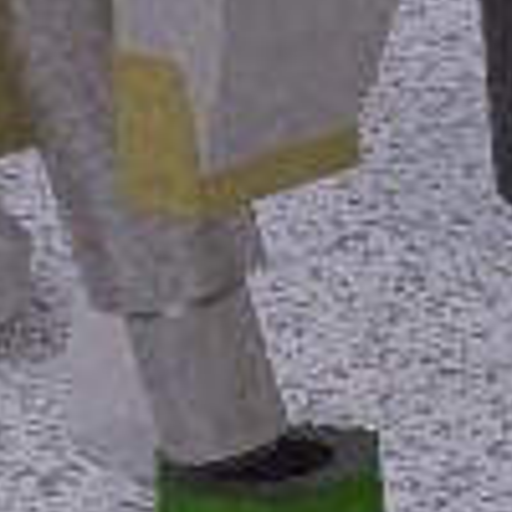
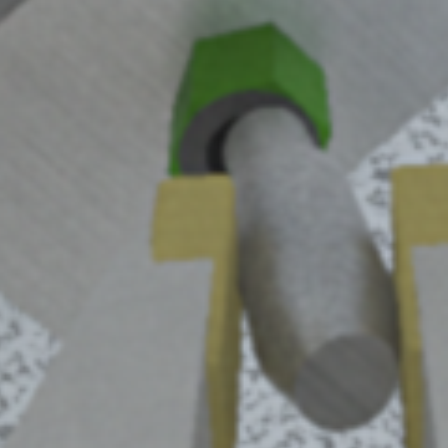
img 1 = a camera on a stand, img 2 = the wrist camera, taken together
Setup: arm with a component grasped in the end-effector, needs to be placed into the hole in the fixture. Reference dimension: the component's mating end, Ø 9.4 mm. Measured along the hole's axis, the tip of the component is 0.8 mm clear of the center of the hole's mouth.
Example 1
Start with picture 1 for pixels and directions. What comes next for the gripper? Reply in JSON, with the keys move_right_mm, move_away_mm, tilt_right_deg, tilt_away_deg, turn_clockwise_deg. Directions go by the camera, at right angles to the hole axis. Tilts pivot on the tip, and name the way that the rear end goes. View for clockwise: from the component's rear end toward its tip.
{"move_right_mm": 2.5, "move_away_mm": 0.2, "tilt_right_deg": 11, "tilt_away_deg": 0, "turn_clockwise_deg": 0}
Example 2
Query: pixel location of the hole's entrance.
(268, 460)
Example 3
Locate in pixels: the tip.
(232, 454)
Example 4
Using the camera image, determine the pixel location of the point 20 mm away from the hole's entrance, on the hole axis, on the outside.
(240, 198)
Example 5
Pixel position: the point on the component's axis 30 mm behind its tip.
(111, 67)
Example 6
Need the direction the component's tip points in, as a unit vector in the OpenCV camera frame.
[0.22, 0.88, 0.41]
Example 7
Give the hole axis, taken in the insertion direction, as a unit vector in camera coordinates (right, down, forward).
[0.04, 0.92, 0.40]
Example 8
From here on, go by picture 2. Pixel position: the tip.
(264, 141)
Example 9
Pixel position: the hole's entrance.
(249, 153)
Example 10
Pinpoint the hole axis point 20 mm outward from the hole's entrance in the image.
(252, 276)
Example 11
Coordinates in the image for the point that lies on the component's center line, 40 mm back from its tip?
(342, 367)
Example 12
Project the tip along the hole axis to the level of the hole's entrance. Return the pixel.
(264, 137)
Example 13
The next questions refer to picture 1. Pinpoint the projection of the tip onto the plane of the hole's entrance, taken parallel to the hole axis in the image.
(233, 464)
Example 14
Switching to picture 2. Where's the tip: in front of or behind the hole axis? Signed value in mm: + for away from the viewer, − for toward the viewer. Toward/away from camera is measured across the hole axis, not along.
-1.9
